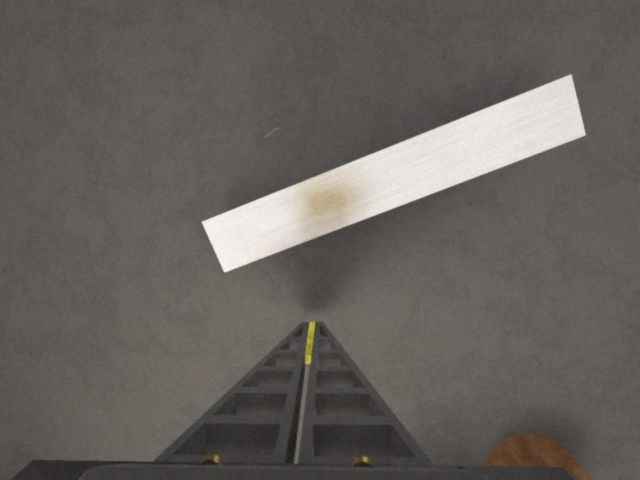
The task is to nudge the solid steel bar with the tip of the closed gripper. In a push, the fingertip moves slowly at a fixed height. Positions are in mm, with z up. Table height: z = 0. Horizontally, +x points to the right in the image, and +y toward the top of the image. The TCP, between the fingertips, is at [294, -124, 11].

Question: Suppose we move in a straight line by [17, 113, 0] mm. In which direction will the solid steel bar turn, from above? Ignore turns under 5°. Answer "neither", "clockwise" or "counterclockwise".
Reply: clockwise
